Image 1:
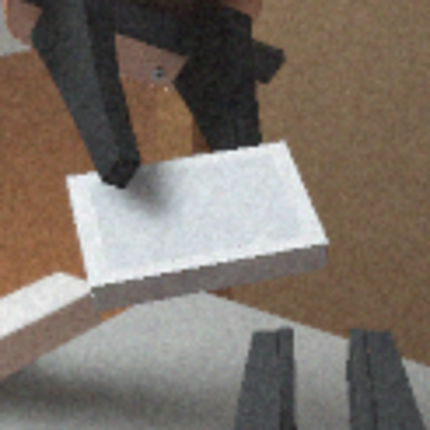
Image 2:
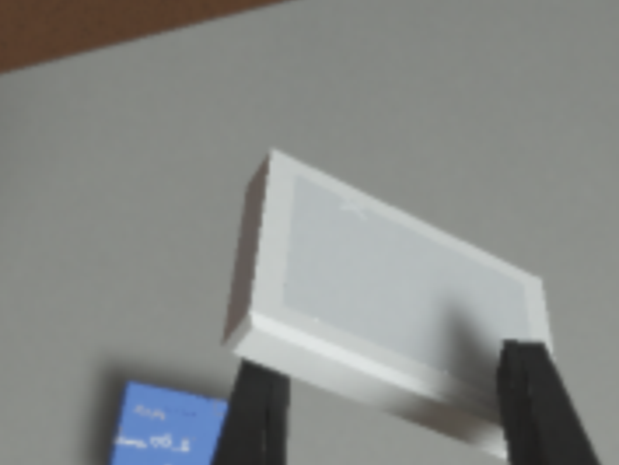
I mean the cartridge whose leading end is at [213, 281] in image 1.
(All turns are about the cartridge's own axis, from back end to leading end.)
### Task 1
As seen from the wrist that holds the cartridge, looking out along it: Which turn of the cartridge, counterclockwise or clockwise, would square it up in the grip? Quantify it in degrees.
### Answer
Counterclockwise, 30.7°
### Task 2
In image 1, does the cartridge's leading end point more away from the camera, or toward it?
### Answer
Toward
